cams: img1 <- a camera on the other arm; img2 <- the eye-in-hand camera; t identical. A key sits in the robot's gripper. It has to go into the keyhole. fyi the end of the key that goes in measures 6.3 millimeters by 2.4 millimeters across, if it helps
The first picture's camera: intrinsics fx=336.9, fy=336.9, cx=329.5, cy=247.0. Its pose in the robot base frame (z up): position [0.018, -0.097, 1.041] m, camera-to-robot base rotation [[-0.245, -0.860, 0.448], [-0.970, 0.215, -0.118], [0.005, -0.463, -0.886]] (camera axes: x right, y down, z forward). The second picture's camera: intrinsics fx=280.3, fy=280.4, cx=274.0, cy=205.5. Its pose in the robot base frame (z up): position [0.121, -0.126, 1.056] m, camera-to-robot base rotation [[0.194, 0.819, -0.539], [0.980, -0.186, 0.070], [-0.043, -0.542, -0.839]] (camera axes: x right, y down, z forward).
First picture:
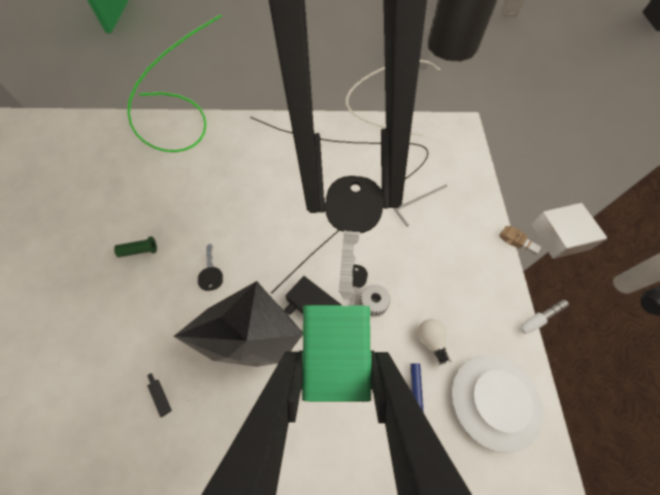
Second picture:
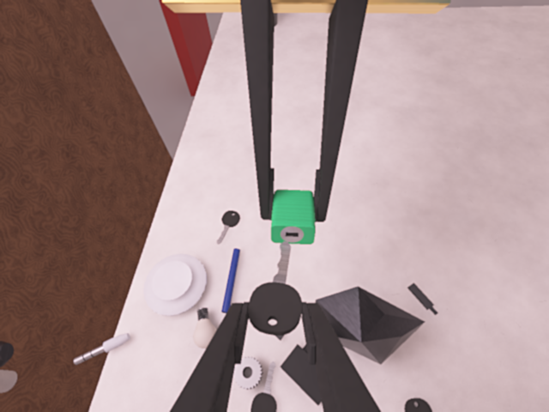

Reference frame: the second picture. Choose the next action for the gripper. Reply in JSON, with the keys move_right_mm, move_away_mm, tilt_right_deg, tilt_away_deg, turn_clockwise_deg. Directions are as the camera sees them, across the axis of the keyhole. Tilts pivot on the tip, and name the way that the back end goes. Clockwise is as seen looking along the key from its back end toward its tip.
{"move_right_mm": 3.2, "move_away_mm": -4.2, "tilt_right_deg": 5, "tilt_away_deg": 0, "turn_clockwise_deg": 0}
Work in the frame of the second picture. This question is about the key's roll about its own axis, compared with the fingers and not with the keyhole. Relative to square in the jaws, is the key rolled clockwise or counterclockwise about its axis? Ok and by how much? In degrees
Can't tell exactly from this view: probably between 25° clockwise and 4° counterclockwise. A closer look or another angle would help.
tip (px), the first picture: (345, 299)
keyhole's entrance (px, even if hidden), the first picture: (337, 305)
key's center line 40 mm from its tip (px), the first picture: (354, 199)
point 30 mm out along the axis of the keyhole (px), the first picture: (337, 226)
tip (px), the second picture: (285, 243)
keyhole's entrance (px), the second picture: (292, 234)
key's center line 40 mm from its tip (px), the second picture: (274, 311)
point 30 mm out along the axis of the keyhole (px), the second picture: (291, 282)
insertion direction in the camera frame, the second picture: [0.06, -0.64, 0.76]
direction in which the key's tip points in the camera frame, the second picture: [0.15, -0.64, 0.75]
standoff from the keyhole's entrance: 2 mm
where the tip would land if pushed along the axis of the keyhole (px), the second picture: (286, 239)
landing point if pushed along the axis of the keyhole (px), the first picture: (346, 306)
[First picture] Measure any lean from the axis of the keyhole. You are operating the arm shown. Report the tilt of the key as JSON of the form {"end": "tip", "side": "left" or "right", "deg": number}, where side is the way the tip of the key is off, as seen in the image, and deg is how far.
{"end": "tip", "side": "left", "deg": 5}
